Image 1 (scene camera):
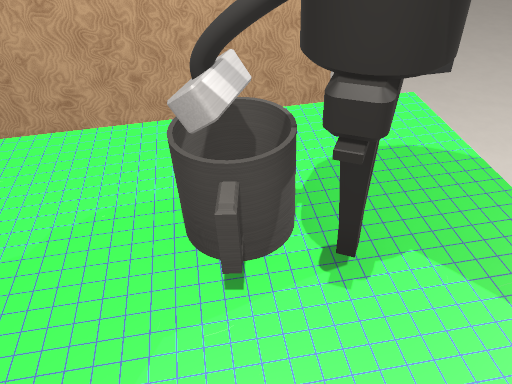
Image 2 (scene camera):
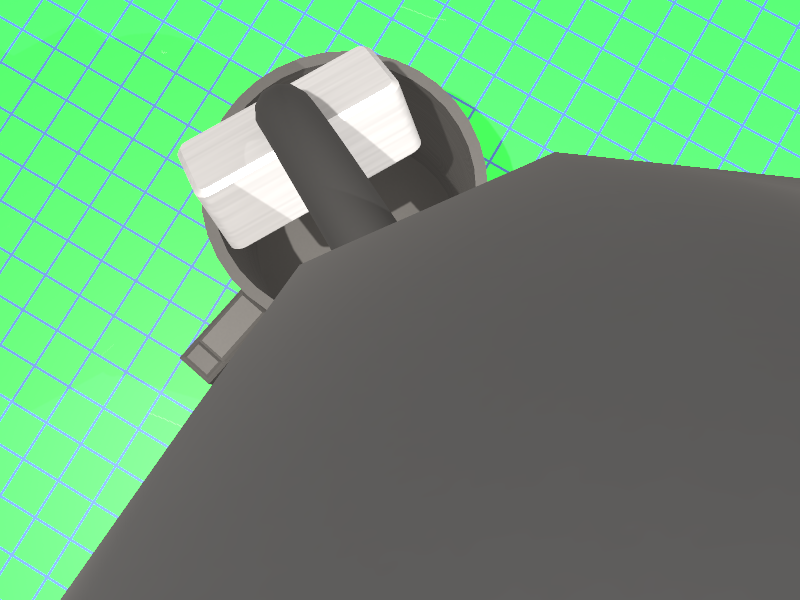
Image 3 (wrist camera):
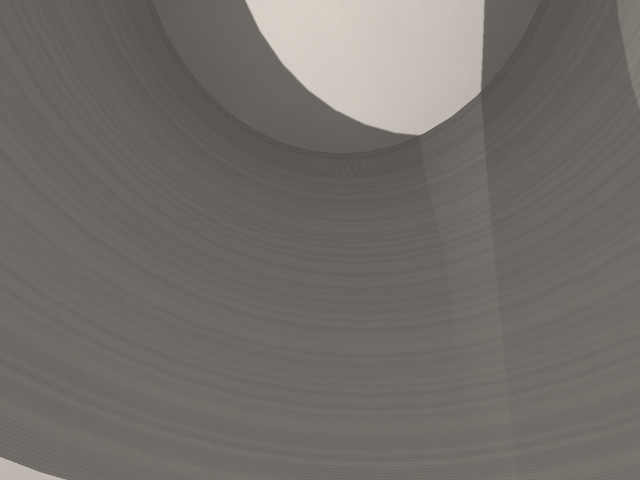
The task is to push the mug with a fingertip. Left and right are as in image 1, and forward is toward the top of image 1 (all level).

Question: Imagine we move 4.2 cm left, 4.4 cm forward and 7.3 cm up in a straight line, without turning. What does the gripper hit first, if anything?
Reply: The mug
